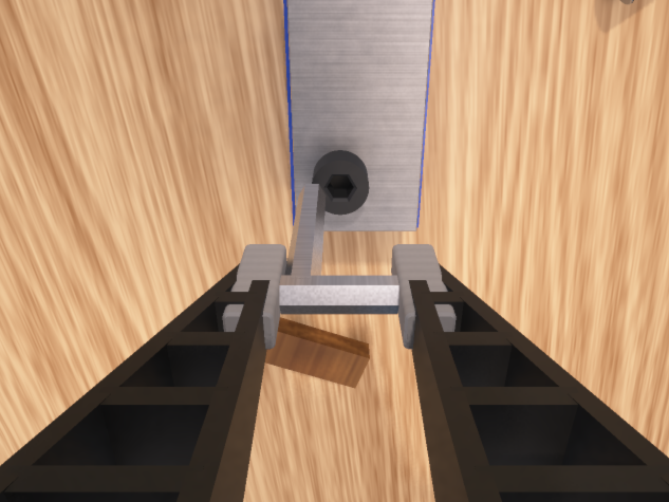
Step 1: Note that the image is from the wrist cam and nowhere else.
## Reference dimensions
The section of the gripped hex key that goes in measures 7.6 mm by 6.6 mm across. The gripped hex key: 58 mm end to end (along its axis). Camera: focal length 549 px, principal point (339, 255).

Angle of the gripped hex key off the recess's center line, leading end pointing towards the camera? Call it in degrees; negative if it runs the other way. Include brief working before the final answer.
If it were straight, the gripped hex key would be seen about 21° from end-on
It's seen about 21° from end-on
Its back end leans 21 - 21 = 0°
Final answer: 0
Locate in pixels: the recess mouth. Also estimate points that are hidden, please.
(340, 188)
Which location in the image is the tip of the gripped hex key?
(312, 194)
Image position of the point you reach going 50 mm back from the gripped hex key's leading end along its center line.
(301, 285)
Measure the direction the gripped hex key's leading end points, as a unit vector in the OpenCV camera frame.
[0.00, -0.46, 0.89]
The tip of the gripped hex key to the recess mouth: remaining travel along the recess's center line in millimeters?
6.1 mm
